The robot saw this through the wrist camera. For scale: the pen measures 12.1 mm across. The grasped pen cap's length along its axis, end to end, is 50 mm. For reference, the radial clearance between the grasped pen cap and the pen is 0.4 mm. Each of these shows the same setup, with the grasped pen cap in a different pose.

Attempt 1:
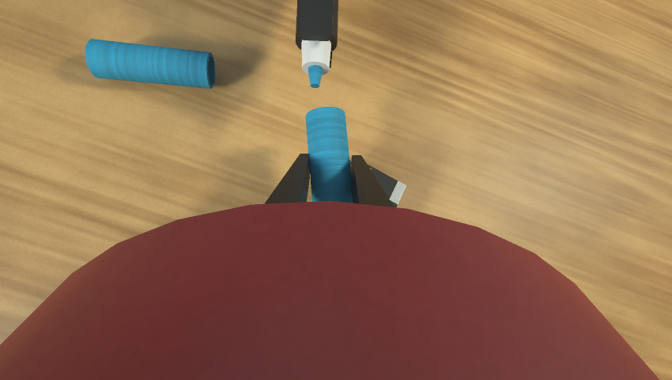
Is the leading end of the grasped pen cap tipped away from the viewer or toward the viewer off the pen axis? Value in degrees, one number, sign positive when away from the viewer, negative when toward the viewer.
0.0
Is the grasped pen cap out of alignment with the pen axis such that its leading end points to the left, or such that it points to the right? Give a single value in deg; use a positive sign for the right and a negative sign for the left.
-6.5
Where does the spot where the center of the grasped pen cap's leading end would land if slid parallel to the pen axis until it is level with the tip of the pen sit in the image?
(325, 95)

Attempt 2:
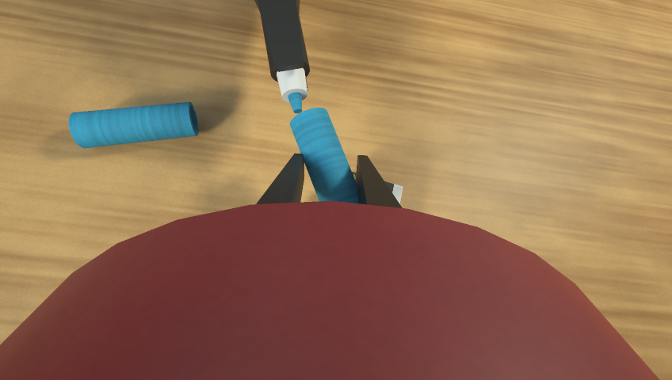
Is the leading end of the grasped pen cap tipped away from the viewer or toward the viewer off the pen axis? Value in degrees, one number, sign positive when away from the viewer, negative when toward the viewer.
-4.2
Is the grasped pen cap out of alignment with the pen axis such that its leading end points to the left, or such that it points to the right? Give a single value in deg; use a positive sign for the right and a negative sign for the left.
-10.2
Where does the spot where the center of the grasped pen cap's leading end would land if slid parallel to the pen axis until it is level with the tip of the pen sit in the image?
(307, 111)

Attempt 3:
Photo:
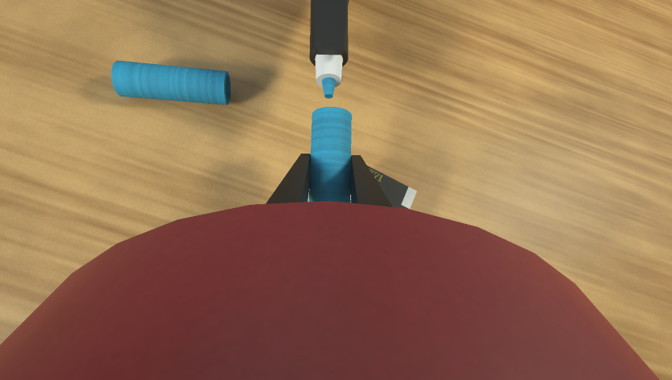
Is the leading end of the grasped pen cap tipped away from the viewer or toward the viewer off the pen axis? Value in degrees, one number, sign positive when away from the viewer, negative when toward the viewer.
-5.4
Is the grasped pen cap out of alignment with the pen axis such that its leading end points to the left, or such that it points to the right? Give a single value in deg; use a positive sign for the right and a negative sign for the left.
+1.2
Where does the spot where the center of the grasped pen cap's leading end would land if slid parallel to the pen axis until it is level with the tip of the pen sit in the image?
(331, 97)

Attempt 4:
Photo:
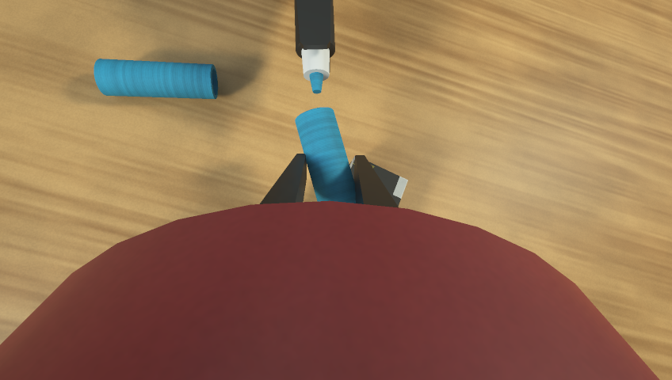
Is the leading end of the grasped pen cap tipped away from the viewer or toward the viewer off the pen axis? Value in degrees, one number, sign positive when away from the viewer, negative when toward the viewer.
-1.6
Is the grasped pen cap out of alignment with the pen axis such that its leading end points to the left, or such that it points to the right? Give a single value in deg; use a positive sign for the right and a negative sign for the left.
-13.6
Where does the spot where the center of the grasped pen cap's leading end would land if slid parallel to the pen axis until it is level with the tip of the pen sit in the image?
(313, 92)

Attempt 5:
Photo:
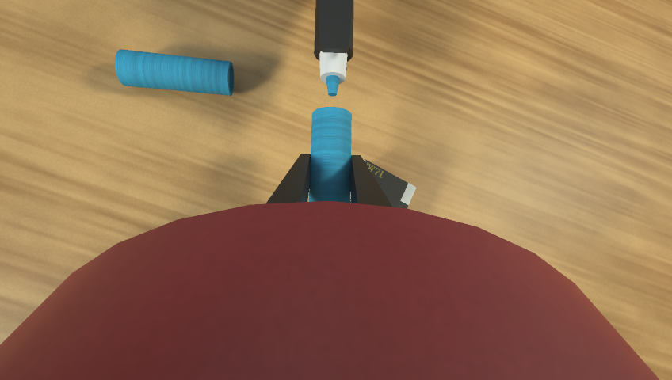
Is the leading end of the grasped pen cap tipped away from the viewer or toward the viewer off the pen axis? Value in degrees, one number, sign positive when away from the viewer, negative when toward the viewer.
0.0
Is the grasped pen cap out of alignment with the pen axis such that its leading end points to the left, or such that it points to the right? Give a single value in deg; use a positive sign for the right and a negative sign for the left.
0.0
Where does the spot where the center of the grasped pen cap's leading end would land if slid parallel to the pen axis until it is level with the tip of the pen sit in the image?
(332, 94)

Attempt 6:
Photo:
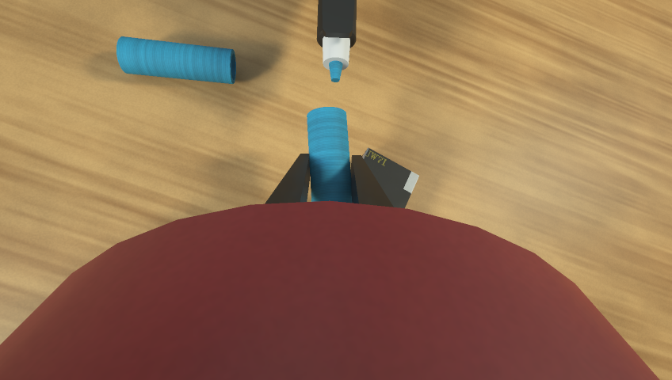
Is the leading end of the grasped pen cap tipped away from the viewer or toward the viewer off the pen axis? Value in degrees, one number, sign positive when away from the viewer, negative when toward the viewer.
+0.3
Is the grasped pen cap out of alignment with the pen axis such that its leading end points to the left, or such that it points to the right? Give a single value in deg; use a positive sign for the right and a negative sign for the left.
-5.2
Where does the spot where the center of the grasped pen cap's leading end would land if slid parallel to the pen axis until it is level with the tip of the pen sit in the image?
(327, 82)

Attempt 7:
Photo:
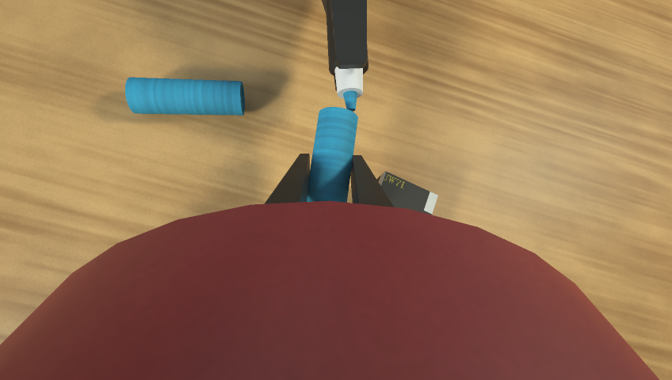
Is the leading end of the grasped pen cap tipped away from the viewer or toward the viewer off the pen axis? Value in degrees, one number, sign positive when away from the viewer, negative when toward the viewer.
+1.7
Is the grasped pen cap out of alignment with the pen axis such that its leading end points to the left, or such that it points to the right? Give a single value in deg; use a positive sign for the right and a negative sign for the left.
+10.6
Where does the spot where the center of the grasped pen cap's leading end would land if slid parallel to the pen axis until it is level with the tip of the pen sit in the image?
(338, 111)

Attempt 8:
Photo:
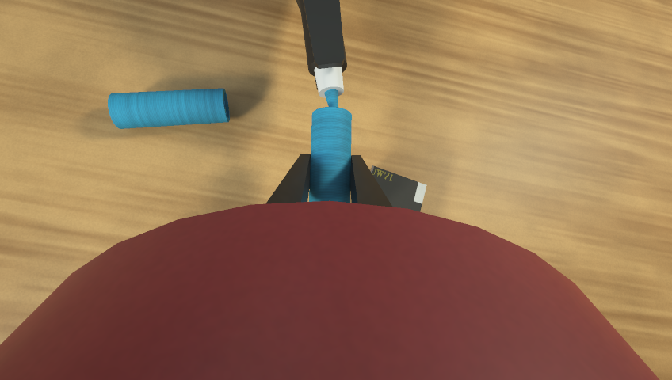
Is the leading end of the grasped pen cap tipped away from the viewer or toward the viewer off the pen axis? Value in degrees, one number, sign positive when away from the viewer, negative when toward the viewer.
+1.0
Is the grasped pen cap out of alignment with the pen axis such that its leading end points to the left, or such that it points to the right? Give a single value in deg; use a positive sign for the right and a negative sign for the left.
+9.0
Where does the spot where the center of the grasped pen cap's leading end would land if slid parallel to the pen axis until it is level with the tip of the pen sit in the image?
(330, 107)
